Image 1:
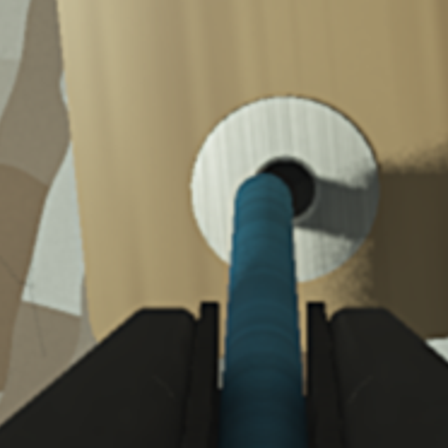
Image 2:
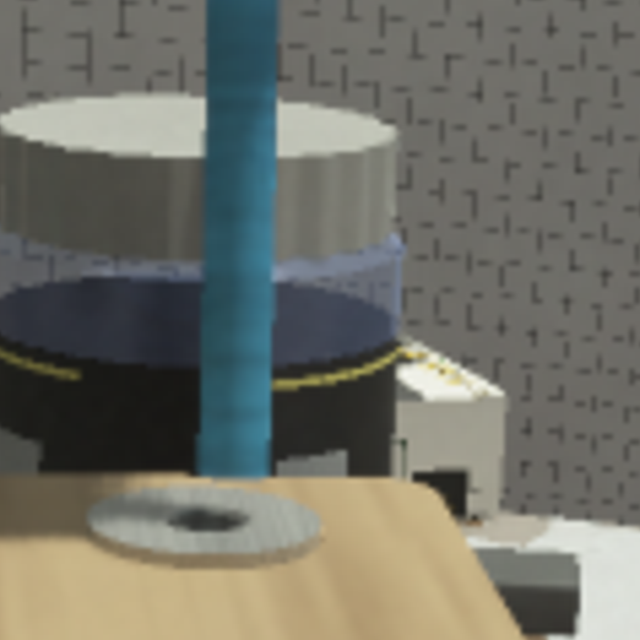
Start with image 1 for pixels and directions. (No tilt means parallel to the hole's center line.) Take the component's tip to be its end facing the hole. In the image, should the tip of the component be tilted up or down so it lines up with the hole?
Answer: down

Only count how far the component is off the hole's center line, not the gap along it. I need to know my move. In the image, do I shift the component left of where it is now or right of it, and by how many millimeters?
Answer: Right of it, 2.4 mm

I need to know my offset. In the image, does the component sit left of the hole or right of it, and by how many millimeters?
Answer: Left of it, 2.4 mm

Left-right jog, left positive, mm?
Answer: -2.4 mm
